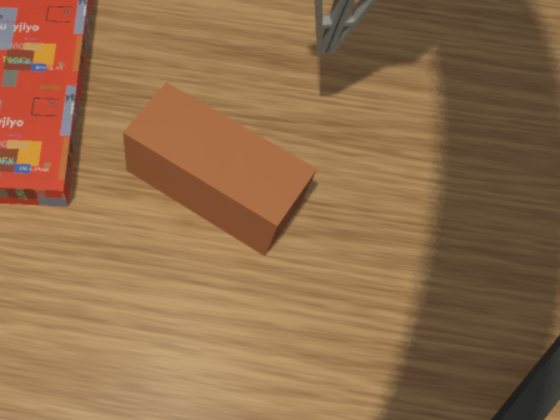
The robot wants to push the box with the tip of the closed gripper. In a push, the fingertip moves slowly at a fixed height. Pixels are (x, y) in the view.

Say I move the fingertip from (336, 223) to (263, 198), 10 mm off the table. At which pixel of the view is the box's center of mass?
(215, 169)

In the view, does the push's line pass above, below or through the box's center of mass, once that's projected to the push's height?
Through it

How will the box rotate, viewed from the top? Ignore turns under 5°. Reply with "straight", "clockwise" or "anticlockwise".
straight
